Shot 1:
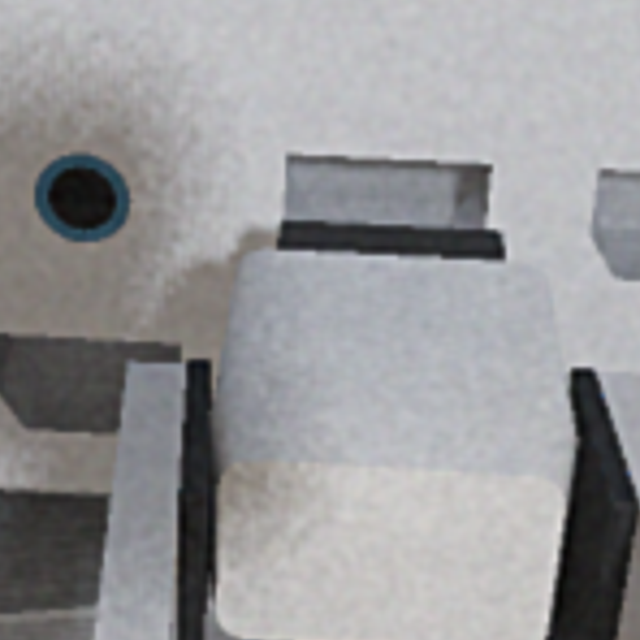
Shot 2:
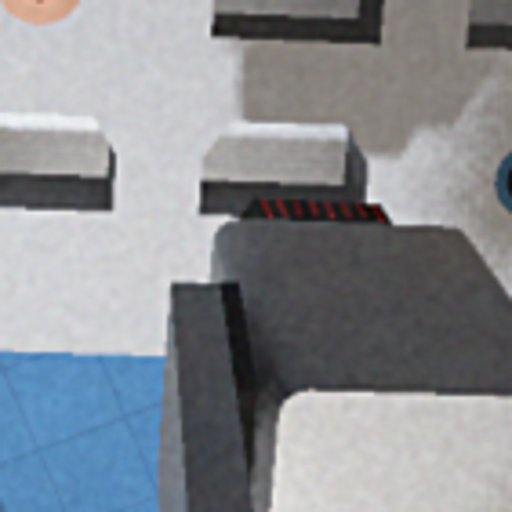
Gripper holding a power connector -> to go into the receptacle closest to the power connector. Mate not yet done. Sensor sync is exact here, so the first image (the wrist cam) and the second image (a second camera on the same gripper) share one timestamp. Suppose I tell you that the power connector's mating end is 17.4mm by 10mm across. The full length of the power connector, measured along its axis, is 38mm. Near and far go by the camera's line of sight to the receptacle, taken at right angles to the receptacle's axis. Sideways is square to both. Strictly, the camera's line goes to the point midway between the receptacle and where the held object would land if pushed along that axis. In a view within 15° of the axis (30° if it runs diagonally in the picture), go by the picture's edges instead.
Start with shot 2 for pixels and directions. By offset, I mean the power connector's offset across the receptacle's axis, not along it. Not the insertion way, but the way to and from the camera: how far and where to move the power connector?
1.4 mm closer to the camera
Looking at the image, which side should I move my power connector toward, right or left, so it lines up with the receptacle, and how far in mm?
Right, 0.9 mm
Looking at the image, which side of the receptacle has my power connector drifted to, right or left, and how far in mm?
Left, 0.9 mm
